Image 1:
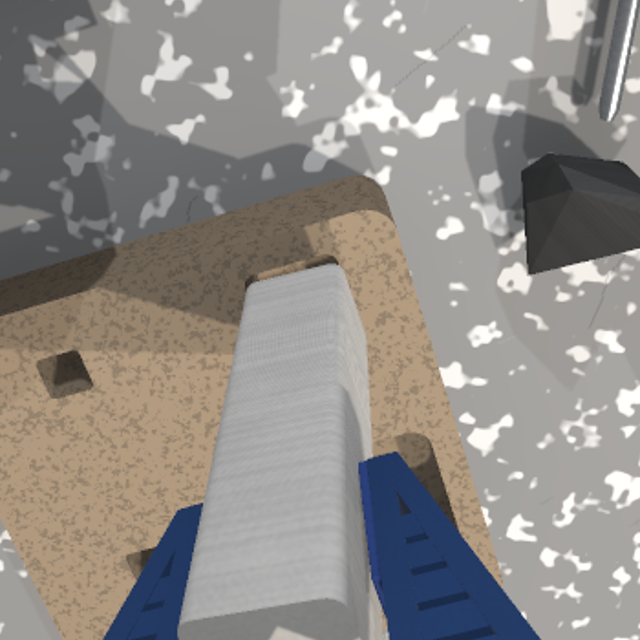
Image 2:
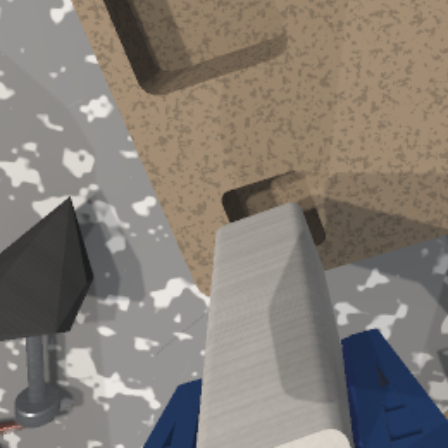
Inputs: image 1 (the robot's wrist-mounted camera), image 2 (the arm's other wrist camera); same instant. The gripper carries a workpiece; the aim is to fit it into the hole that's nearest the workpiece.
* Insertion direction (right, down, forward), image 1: [0.00, -0.26, 0.96]
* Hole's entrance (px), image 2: (273, 218)
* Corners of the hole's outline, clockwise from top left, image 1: (241, 278), (334, 251), (362, 334), (271, 360)
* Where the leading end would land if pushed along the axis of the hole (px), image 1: (305, 292)
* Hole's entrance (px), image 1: (302, 306)
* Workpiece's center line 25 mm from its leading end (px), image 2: (275, 321)
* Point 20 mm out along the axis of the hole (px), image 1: (303, 362)
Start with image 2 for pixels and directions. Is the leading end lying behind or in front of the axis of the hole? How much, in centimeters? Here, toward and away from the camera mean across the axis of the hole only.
0.33 cm behind
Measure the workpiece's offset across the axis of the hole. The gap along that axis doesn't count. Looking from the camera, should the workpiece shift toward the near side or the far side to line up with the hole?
Near side
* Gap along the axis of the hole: 0.90 cm
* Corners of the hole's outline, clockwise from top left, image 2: (217, 194), (301, 167), (328, 242), (247, 266)
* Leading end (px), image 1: (306, 314)
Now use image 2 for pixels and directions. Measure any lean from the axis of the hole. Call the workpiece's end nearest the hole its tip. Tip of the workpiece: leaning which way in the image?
Left
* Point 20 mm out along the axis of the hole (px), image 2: (272, 271)
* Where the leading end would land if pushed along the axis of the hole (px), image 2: (271, 231)
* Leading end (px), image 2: (270, 253)
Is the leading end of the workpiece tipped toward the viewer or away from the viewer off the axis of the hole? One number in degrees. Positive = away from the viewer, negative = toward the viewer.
6.1
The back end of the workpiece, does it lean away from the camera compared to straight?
No
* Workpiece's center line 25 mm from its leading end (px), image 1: (300, 407)
